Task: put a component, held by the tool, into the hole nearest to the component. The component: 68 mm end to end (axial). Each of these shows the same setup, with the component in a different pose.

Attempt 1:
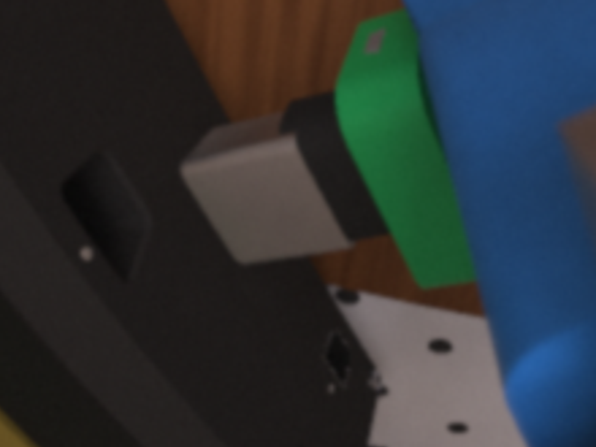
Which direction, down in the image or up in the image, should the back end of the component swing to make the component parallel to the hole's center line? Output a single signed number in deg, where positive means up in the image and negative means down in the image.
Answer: 0.0
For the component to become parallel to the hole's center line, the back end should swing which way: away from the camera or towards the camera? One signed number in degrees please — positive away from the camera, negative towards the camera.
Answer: 0.0
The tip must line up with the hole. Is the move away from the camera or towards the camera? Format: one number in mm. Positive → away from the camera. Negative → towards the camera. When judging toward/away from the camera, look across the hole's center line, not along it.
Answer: 0
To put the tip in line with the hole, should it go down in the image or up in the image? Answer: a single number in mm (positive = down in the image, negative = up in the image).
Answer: 0
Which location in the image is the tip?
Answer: (223, 191)

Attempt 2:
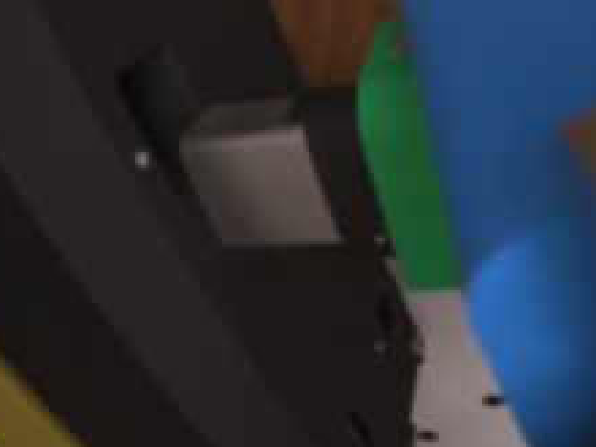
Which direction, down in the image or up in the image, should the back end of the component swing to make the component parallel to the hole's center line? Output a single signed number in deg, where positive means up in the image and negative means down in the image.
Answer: +5.2
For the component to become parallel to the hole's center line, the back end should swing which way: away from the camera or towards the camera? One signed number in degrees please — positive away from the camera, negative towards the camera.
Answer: -3.0
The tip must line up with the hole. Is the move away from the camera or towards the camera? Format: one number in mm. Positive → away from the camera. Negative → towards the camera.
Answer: -7
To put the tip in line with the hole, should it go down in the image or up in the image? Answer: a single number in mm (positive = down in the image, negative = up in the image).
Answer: -10
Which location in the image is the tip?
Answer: (214, 171)

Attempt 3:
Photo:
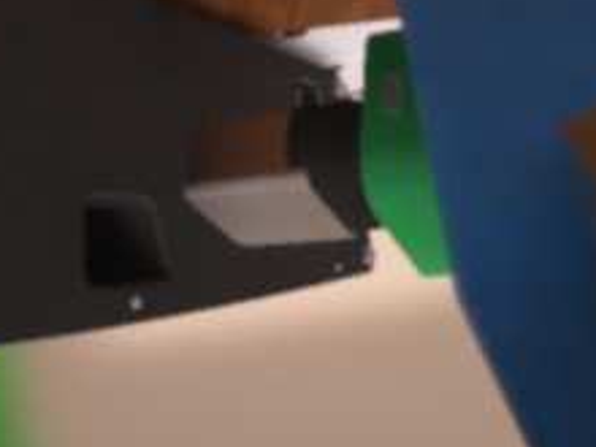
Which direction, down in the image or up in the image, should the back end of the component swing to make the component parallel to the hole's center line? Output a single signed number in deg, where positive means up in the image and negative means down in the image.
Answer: +5.2
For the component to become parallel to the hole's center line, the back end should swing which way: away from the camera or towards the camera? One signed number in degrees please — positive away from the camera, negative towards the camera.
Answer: -4.4
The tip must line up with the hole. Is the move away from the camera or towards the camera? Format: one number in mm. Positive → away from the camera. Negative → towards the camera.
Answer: 0
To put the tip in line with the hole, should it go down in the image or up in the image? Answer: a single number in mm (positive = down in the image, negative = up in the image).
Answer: +7
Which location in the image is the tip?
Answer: (217, 182)

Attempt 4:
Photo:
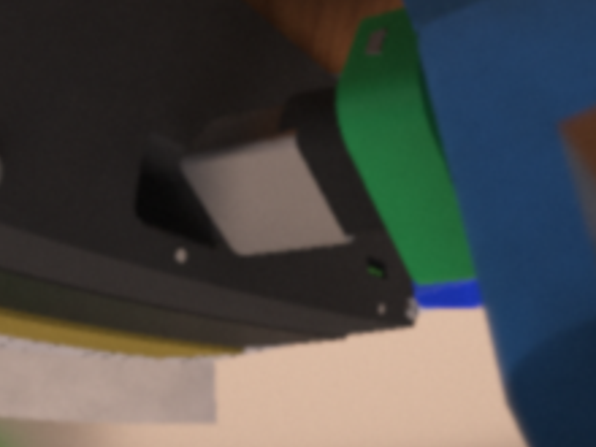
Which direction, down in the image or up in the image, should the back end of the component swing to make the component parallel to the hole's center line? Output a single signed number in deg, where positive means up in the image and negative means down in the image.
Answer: +1.9
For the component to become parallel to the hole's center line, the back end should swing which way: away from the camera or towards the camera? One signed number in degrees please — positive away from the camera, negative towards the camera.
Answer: +0.3
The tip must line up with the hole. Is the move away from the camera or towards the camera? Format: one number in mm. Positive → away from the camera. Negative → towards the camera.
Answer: 0
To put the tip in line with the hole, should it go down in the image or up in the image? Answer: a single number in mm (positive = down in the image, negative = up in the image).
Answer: 0
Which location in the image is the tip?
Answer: (221, 183)

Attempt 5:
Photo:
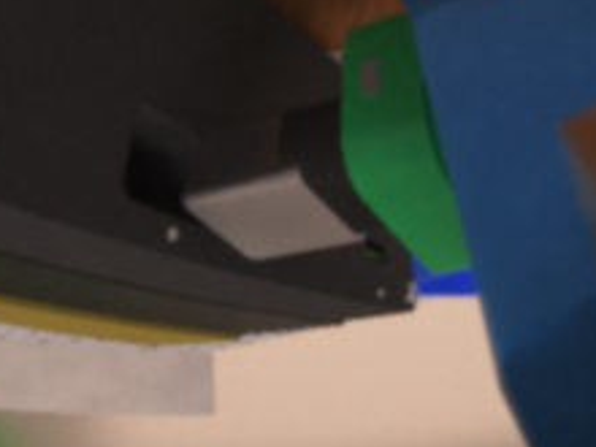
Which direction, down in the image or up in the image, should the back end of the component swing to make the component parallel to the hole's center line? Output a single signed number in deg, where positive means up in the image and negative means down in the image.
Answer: -1.0
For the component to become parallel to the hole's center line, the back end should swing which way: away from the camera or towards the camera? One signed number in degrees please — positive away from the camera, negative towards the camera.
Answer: -0.4
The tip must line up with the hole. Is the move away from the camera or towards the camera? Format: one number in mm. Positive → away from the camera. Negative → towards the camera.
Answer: -3
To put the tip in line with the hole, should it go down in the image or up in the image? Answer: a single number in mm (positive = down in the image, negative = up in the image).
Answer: -6
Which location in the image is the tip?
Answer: (223, 196)

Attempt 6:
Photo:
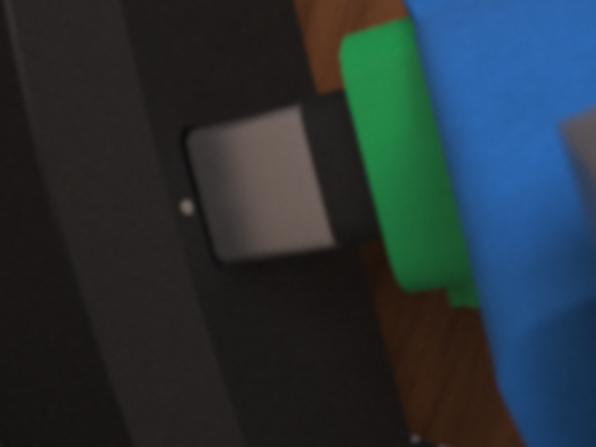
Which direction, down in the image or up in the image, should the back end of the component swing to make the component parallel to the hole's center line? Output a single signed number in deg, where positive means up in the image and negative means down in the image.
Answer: 0.0
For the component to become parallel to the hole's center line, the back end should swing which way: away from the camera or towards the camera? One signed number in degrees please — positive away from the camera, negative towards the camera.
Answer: 0.0
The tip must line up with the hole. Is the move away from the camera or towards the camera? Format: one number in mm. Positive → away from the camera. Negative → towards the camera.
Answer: 0
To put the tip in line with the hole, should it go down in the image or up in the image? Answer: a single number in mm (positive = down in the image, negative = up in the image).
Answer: 0
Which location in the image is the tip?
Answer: (223, 191)

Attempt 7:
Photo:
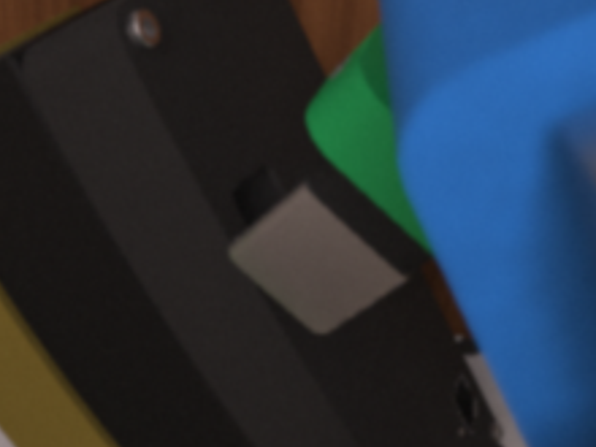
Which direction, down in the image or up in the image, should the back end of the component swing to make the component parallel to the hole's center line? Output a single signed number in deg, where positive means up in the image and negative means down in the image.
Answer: -19.6
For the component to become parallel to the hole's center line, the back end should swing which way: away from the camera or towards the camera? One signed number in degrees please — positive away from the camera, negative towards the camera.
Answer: +10.6
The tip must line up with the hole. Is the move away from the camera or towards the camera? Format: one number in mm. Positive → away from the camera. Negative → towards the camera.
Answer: +9
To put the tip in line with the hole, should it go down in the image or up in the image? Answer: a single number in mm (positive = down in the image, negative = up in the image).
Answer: -8
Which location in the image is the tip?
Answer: (286, 272)
